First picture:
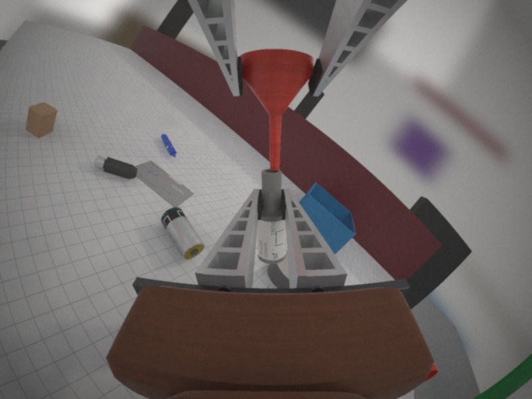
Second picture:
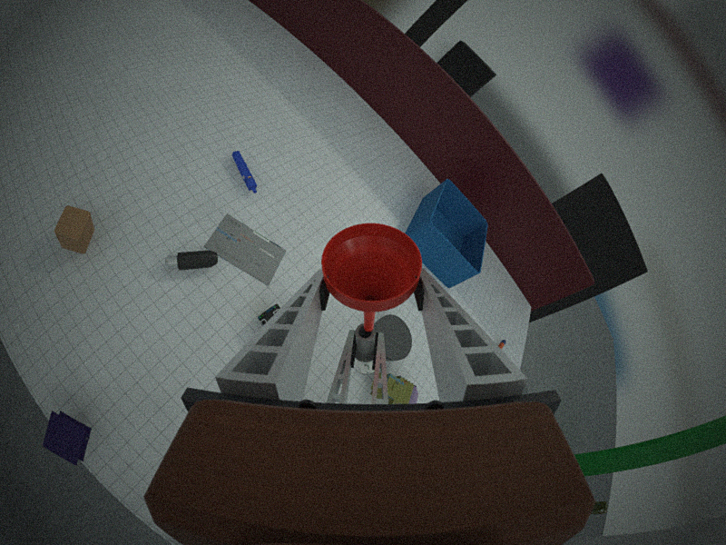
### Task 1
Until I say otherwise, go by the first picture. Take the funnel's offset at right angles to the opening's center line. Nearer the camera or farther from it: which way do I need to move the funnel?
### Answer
Nearer the camera.
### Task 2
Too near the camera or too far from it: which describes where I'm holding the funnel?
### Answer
Too far from it.
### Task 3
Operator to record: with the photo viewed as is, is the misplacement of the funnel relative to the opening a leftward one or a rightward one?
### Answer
Rightward
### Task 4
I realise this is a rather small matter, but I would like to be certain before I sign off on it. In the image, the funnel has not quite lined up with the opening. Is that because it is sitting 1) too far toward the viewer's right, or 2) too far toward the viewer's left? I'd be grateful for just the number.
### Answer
1
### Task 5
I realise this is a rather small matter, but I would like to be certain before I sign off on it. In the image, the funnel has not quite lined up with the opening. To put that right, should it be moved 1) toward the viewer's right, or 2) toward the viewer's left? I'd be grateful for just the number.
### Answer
2
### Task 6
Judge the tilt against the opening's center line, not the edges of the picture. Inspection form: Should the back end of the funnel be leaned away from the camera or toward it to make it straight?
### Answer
The back end should be leaned 2° toward the camera.
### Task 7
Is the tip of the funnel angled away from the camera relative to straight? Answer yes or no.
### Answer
no
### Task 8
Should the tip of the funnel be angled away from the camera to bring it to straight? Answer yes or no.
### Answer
yes
